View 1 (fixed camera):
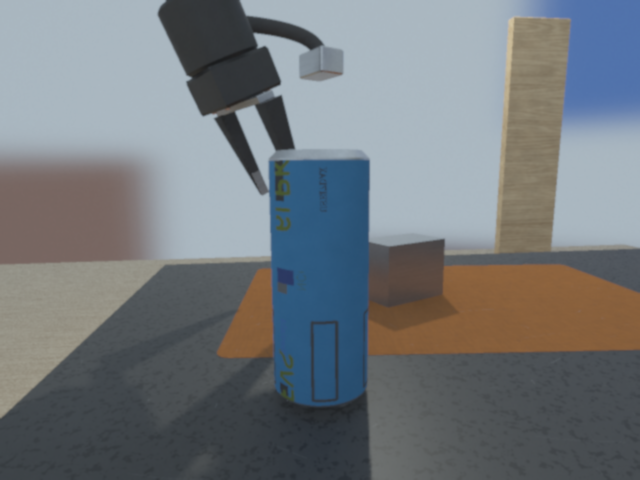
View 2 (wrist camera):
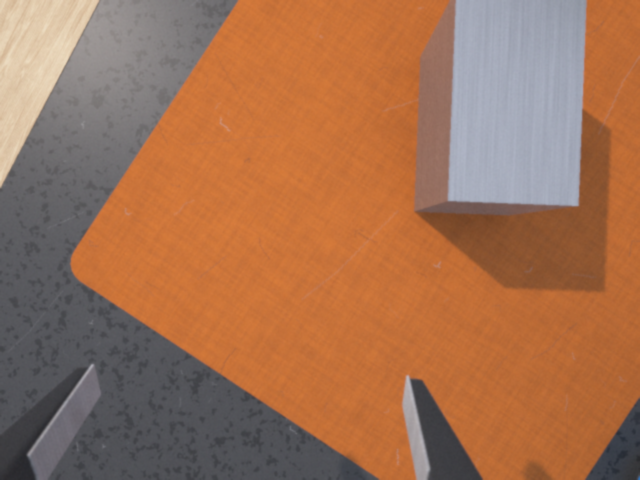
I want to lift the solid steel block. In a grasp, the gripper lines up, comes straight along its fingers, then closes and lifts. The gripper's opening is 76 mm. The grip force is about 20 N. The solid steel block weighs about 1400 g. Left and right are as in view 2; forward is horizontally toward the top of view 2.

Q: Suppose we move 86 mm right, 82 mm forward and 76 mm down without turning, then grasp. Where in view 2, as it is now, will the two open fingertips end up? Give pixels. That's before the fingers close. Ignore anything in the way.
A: (395, 125) and (577, 131)

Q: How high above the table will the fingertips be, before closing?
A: 22 mm

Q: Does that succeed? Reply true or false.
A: true

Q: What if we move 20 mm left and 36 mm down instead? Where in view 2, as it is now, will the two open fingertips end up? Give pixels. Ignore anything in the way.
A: (92, 345) and (324, 353)

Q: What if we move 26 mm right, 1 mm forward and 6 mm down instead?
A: (209, 369) and (502, 379)

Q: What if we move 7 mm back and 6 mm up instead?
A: (85, 415) and (408, 427)

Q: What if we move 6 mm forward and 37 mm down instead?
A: (153, 328) and (384, 336)

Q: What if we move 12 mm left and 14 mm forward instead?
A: (51, 324) and (356, 334)
